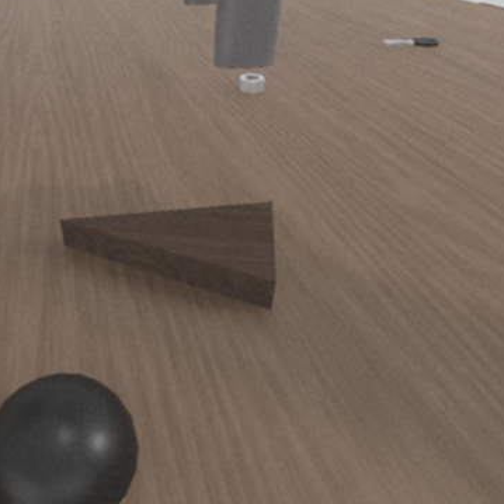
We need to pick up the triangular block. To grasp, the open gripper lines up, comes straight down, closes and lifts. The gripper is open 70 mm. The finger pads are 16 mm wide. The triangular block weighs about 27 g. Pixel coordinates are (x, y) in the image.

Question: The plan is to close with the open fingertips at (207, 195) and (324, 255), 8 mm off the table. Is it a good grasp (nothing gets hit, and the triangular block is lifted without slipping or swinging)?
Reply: No
